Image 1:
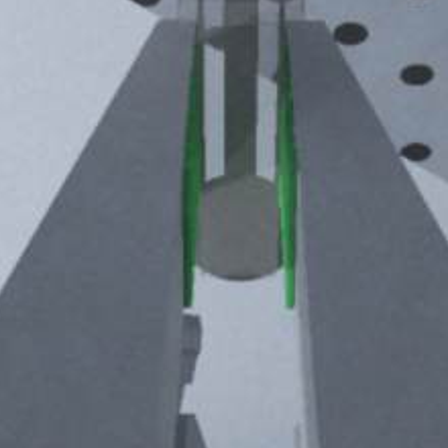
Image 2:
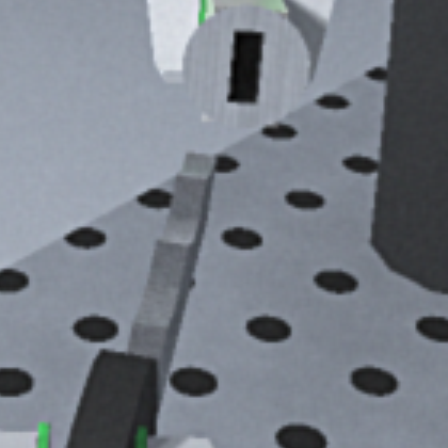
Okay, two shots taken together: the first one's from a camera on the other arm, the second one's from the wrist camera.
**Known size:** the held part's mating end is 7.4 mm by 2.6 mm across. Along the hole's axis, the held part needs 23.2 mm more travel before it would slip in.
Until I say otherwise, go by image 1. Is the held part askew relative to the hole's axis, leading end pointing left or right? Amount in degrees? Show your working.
Leading end at (190, 338)
10 mm back along its center line: (179, 366)
If it were straight, that would be at (192, 390)
The difference has a component of 13.5 px left
At about 8.05 px/mm, that's 13.5 / 8.05 = 1.7 mm
Its tail end leans asin(1.7 / 10) = 10° that way, so its leading end points right
Answer: Right, 10°
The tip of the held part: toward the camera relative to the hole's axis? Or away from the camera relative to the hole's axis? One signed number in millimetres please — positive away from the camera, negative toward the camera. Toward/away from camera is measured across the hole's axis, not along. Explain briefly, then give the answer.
Image 1: leading end at (190, 338), hole at (239, 224)
Image 2: leading end at (200, 163), hole at (245, 67)
Let g be the gap along the axis, d the offset away from image 1's camera, and s the offset to the right in image 1
s ≈ -5.6 mm
In image 1 it looks 12.3 mm out along the axis: 0.63 g - 0.78 d - 0.03 s = 12.3
In image 2 it looks 7.3 mm out along the axis: 0.29 g + 0.88 d + 0.37 s = 7.3
Solving: g = 23.0 mm, d = 3.1 mm
Answer: 3.1
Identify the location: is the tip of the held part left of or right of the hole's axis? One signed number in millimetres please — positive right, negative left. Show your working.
Leading end at (190, 338), hole at (239, 224)
Gap along the axis ≈ 23.2 mm
Pushed straight in, it lands at (187, 201)
Its miss has a component of 51.7 px left
Scale that way ≈ 9.26 px/mm
Offset = 51.7 / 9.26 = 5.6 mm
Answer: -5.6
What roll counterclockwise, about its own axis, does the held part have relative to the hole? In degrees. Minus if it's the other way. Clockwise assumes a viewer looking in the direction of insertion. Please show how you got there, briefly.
Across its leading end, its midline runs from (180, 337) to (201, 339)
Matched to the hole, that would run from (179, 337) to (201, 339)
So it's rolled about 0°
Answer: 0
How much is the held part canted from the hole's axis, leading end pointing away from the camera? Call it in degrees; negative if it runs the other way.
-16
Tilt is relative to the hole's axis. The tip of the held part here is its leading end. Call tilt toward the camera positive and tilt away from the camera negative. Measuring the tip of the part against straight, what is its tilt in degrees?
+16°
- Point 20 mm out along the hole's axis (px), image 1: (238, 345)
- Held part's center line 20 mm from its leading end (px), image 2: (162, 305)
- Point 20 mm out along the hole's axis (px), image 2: (263, 127)
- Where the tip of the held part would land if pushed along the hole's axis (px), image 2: (189, 89)
